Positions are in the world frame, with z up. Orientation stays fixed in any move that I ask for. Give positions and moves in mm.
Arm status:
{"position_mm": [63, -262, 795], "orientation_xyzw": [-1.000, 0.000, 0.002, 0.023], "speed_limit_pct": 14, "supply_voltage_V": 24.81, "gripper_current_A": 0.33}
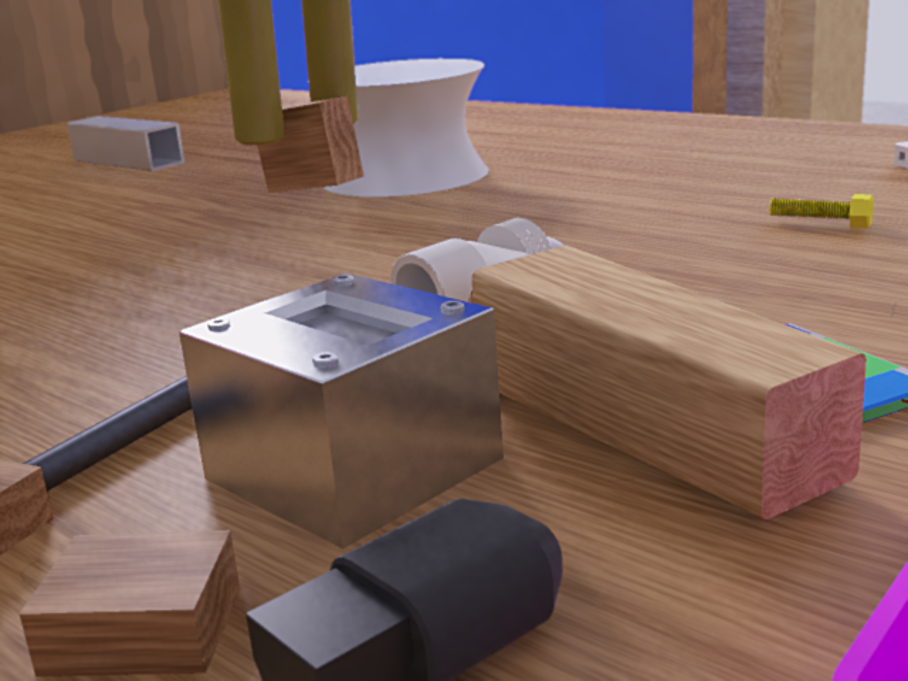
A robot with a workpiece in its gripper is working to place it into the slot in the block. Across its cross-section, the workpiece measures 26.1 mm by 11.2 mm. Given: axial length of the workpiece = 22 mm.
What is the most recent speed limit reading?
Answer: 14%
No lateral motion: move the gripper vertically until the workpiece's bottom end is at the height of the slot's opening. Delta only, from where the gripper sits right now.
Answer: [0, 0, -4]
